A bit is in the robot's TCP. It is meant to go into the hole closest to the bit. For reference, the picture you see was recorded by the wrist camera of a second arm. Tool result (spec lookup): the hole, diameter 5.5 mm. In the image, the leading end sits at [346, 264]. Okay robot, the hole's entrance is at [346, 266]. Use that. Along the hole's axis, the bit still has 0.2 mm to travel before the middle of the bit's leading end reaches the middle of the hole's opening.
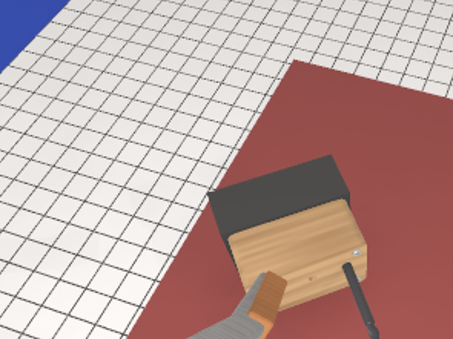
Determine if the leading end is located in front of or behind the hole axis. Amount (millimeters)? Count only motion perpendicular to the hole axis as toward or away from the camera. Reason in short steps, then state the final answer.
Leading end at [346, 264], hole at [346, 266]
Gap along the axis ≈ 0.2 mm
Pushed straight in, it lands at [346, 264]
Its miss has a component of 1.8 px toward the viewer
Scale that way ≈ 0.92 px/mm
Offset = 1.8 / 0.92 = 2.0 mm
Answer: 2.0 mm in front
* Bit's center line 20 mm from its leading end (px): [360, 299]
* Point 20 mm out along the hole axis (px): [362, 300]
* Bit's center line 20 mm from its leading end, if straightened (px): [361, 299]
